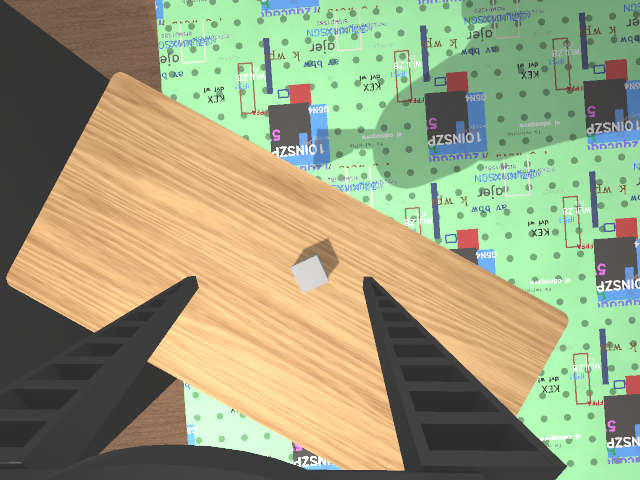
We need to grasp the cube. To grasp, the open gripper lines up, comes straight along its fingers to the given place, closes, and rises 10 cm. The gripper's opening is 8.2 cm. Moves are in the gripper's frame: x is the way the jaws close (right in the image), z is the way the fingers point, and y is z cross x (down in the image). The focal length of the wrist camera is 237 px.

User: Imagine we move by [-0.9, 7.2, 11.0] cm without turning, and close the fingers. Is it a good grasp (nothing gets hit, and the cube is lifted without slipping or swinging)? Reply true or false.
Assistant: true

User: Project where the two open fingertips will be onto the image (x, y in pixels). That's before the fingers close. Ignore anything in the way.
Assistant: [254, 276] and [333, 276]

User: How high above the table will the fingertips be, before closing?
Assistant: 1.1 cm

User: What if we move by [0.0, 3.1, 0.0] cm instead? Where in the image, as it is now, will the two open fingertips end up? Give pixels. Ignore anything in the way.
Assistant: [210, 328] and [359, 328]

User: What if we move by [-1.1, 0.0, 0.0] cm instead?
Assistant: [174, 282] and [340, 282]
